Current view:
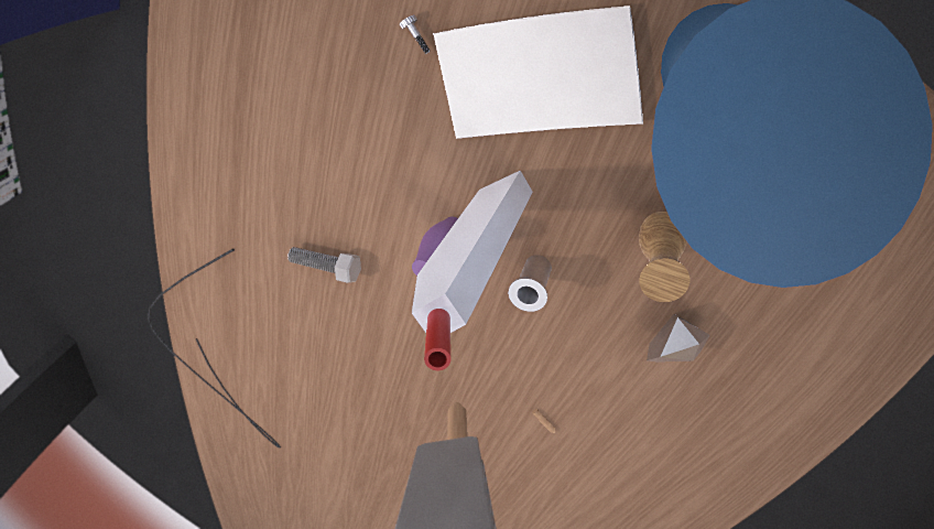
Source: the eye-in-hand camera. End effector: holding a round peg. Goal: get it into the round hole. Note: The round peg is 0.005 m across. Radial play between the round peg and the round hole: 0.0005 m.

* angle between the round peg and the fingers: 0.0 deg
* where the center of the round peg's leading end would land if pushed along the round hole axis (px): [455, 359]
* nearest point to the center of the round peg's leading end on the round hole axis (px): [436, 405]
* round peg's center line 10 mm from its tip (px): [457, 428]
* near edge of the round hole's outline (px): [437, 351]
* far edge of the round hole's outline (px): [437, 367]
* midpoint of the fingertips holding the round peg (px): [451, 452]
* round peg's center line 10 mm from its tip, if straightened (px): [457, 428]
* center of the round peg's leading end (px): [457, 405]
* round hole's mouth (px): [437, 359]
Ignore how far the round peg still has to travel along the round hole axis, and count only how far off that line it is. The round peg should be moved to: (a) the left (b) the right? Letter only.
a
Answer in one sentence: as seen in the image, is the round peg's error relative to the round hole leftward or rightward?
Its error is rightward.
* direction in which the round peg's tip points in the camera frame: [-0.02, -0.36, 0.93]
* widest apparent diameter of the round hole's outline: 19 px
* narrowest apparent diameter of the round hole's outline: 16 px
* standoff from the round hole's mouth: 24.1 mm
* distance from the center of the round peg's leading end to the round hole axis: 5.7 mm
